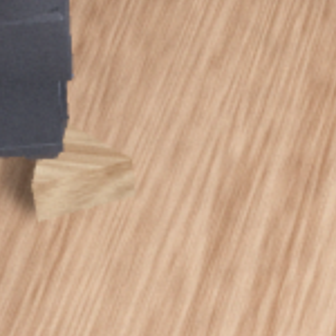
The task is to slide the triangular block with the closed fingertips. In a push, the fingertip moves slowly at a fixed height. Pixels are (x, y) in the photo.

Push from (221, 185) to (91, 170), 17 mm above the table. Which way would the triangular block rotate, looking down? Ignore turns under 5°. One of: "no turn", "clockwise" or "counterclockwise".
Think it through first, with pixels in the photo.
In the photo, it goes mostly left.
The center of mass is at (73, 170).
The push's line passes through the center of mass.
Pushing left, through the center of mass, slides it with almost no turn.
Answer: no turn
